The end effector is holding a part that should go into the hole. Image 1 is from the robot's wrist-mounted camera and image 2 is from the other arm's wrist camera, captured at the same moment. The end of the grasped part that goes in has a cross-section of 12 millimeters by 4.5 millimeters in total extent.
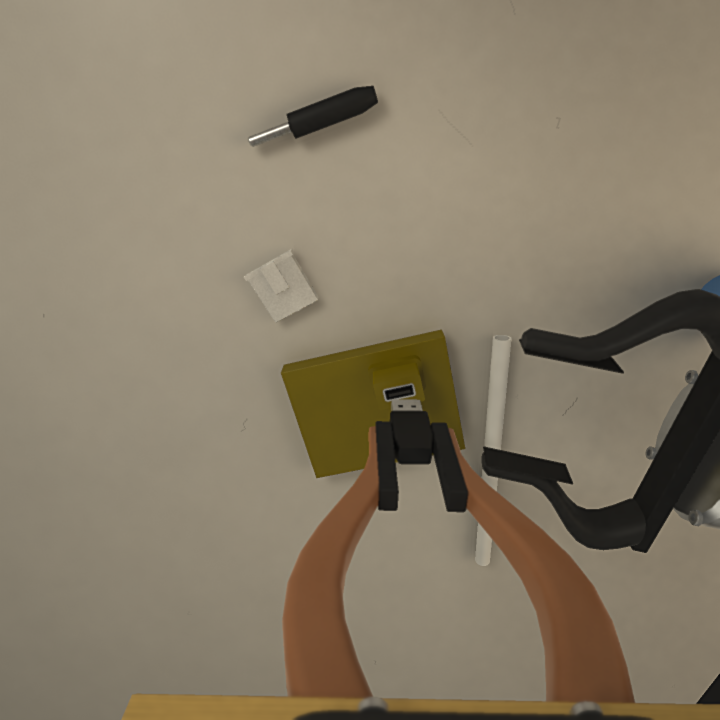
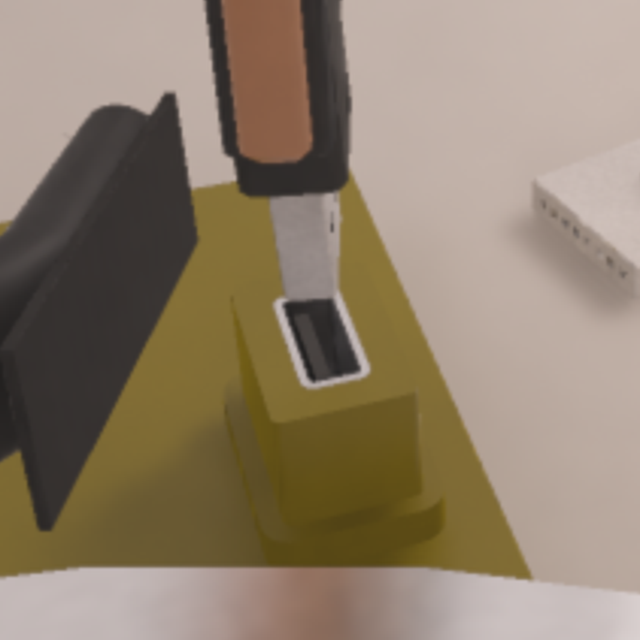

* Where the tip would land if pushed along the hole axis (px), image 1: (403,392)
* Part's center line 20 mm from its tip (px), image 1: (410,430)
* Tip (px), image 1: (405,403)
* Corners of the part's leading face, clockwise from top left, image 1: (391,399), (420,399), (419,408), (390,408)
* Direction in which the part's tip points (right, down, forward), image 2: [-0.01, 0.80, 0.60]
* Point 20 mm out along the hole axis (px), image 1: (402,415)
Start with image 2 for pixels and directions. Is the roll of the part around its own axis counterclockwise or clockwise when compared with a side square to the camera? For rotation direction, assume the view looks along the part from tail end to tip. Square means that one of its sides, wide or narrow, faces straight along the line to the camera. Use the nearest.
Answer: Clockwise
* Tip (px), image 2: (313,258)
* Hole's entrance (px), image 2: (320,336)
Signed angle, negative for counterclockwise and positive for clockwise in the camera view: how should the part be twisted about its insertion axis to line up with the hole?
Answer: -15°
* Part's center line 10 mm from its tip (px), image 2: (300,167)
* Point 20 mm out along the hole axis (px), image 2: (304,160)
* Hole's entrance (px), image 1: (399,392)
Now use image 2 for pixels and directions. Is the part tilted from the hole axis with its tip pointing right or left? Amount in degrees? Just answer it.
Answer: Right, 2 degrees
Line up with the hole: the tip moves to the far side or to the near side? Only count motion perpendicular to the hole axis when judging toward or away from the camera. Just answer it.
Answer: Far side
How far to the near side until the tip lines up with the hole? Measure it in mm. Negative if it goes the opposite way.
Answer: -1.8
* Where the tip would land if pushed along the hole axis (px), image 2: (322,349)
